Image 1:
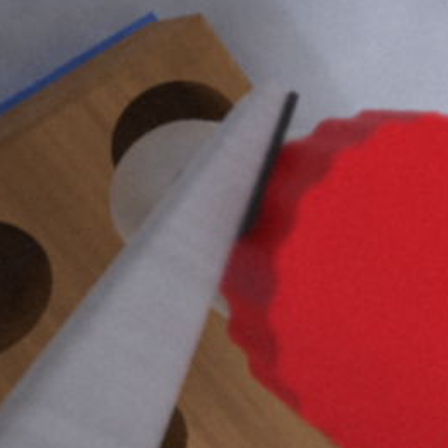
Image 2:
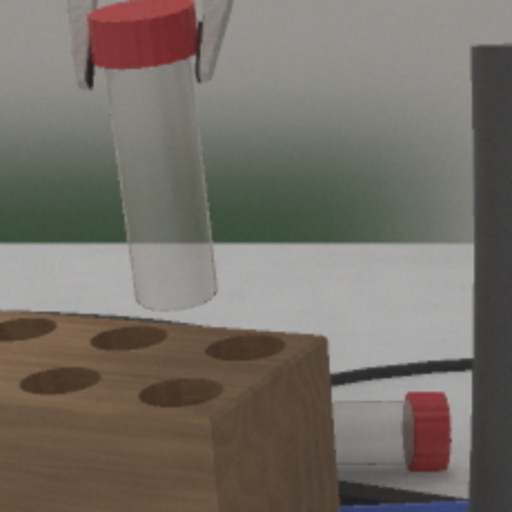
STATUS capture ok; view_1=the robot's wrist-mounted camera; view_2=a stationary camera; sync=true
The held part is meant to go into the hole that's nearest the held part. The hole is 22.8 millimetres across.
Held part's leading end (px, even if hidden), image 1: (185, 191)
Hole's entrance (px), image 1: (180, 143)
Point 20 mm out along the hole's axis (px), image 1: (205, 153)
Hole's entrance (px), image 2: (181, 392)
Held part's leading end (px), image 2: (177, 297)
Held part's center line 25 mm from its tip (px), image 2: (165, 207)
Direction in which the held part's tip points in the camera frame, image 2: [0.13, 0.93, 0.35]
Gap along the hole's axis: 24 mm
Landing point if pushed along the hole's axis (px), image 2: (185, 384)
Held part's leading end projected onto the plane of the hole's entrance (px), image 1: (157, 173)
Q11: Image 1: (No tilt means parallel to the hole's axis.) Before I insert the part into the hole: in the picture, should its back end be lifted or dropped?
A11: Dropped
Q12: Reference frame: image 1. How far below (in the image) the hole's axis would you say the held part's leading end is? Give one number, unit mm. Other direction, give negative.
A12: 5
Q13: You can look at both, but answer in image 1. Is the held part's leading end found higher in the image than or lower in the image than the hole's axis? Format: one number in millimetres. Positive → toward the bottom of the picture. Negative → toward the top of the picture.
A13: 5
